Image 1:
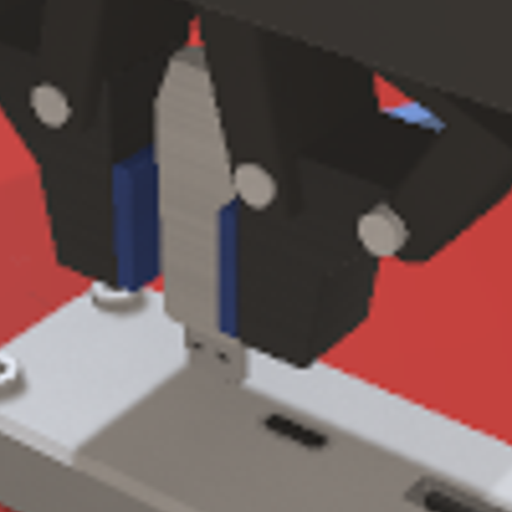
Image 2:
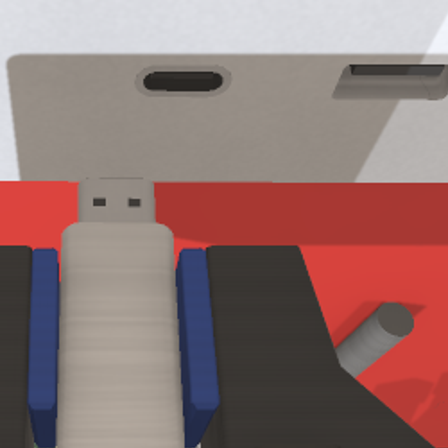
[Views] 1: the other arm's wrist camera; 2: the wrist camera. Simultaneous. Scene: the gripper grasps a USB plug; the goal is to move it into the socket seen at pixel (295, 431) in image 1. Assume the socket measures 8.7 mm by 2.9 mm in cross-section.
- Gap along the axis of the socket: 9 mm
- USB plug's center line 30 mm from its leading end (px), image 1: x=210, y=144
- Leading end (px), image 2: x=116, y=183
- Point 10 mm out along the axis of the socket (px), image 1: x=296, y=364
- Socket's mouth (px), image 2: x=183, y=81
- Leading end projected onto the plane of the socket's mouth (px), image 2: x=114, y=116
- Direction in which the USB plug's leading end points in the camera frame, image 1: [-0.05, 0.82, 0.56]
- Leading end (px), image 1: x=216, y=369
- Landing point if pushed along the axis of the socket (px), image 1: x=217, y=433

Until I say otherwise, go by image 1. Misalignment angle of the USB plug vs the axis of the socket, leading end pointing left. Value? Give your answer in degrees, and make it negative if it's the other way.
-1
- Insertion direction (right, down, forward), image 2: [0.00, -0.89, 0.46]
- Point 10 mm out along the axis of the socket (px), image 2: x=189, y=154
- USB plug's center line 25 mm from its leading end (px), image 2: x=119, y=401

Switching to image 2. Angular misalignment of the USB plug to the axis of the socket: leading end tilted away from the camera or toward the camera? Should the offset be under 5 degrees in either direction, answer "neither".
neither

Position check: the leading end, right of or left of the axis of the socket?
Left

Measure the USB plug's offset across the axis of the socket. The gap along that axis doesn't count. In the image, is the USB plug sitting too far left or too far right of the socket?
Left
